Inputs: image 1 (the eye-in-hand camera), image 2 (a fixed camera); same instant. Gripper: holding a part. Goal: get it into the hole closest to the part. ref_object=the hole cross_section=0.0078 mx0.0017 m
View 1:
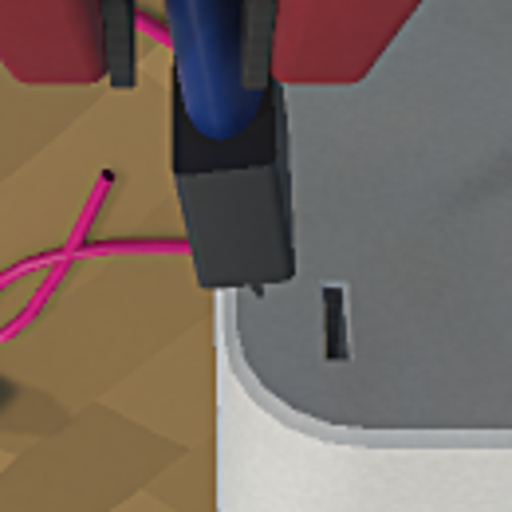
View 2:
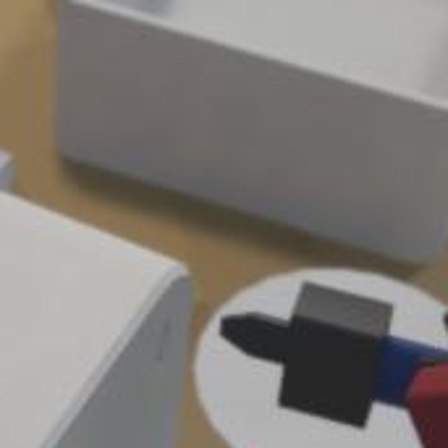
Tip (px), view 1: (259, 281)
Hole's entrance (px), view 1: (336, 320)
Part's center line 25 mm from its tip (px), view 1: (213, 34)
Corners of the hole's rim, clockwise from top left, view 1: (323, 285), (343, 285), (349, 357), (327, 357)
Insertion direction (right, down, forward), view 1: [0.00, 0.60, 0.80]
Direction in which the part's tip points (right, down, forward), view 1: [0.16, 0.58, 0.80]
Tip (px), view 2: (220, 325)
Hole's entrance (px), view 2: (163, 344)
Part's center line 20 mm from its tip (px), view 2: (374, 366)
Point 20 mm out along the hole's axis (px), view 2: (310, 405)
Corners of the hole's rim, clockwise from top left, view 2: (168, 319), (164, 361), (158, 369), (162, 327)
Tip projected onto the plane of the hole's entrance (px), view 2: (185, 311)
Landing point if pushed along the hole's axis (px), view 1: (257, 322)
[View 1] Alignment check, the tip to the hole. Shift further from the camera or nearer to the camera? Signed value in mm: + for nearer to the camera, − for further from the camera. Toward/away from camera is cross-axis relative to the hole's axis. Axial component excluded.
-0.7
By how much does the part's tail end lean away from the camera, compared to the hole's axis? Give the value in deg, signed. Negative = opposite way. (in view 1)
-1
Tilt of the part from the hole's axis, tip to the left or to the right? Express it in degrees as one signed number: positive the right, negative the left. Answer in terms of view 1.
9
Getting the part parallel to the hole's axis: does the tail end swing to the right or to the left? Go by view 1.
Right
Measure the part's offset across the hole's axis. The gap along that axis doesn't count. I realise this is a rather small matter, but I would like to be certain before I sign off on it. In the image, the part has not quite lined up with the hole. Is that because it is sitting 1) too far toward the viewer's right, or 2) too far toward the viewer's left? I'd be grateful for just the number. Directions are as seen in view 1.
2
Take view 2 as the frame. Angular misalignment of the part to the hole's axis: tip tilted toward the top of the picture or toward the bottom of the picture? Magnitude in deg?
Down, 7°
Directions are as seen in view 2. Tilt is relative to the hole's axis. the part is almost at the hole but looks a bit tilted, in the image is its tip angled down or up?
its tip is angled down.
